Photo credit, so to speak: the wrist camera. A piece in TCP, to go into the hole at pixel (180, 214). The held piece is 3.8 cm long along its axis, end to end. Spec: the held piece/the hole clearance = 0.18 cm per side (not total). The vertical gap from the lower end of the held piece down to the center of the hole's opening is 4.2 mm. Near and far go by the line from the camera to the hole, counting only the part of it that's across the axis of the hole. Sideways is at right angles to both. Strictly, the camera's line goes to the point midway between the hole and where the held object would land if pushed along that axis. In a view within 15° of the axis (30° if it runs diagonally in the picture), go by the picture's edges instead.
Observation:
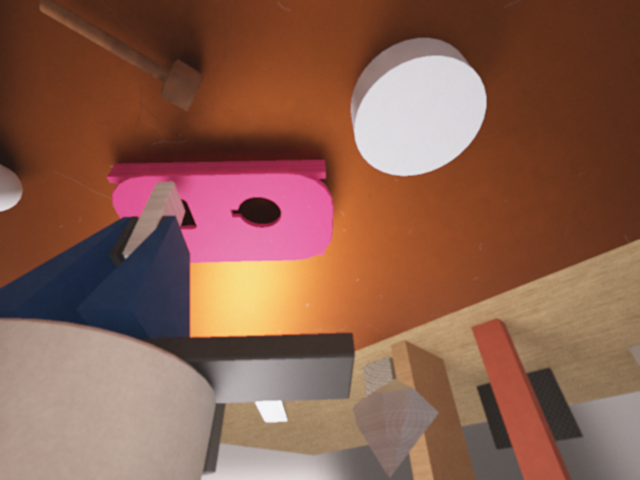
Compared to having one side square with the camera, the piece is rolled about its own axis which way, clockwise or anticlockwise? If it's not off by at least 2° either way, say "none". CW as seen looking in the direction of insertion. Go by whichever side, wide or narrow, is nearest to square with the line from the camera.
Anticlockwise
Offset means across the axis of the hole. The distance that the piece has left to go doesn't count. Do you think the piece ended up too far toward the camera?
Yes
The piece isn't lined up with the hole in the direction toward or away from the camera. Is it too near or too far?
Too near
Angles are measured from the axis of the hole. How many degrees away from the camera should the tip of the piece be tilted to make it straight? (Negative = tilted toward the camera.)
-6.9°
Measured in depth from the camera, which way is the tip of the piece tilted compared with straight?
Away from the camera
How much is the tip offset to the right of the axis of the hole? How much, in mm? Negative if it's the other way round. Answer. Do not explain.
-5.4
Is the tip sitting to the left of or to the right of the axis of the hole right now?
Left
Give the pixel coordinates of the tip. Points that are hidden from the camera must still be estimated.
[171, 197]
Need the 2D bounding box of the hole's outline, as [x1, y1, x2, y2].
[159, 198, 198, 229]
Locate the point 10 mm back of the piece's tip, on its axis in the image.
[165, 212]
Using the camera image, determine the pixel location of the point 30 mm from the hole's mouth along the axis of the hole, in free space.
[160, 271]
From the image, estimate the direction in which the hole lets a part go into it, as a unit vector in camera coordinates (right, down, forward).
[-0.03, -0.76, 0.65]
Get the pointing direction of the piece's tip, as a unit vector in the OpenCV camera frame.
[-0.09, -0.68, 0.72]
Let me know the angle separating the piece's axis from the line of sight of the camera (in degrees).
39.3°
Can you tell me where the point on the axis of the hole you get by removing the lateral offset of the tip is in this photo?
[177, 221]
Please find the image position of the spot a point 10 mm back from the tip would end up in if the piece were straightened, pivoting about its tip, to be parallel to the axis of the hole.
[164, 214]
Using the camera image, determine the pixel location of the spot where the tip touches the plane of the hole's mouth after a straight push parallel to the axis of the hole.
[174, 189]
